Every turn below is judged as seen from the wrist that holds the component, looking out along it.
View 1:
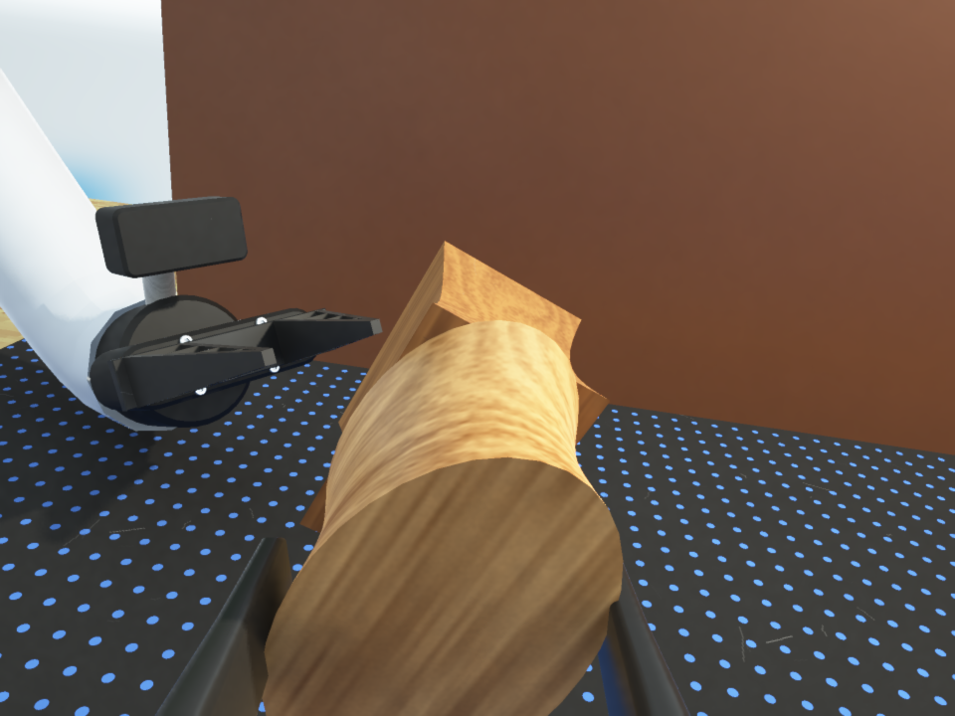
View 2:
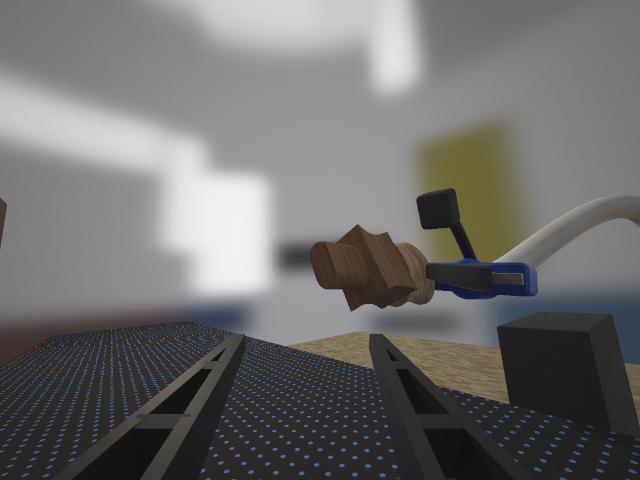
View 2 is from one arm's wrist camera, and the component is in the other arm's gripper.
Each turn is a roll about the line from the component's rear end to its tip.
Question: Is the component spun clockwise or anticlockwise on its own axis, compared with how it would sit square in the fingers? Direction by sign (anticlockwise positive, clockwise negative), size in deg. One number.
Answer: -31

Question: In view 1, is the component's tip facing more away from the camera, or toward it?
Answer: Away
